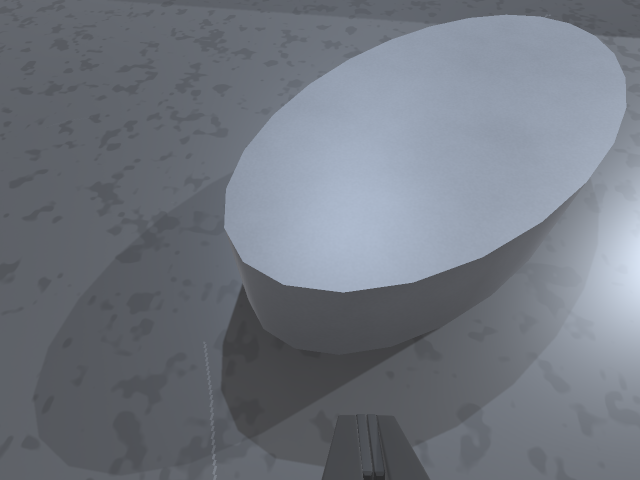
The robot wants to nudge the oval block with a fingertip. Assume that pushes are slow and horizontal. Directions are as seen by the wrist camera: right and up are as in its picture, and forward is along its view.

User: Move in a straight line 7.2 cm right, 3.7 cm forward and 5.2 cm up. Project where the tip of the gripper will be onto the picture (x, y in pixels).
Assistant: (584, 201)

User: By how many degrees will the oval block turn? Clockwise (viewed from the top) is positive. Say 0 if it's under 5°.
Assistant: 0

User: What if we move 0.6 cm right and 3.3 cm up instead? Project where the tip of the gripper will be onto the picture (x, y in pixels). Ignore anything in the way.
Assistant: (394, 269)
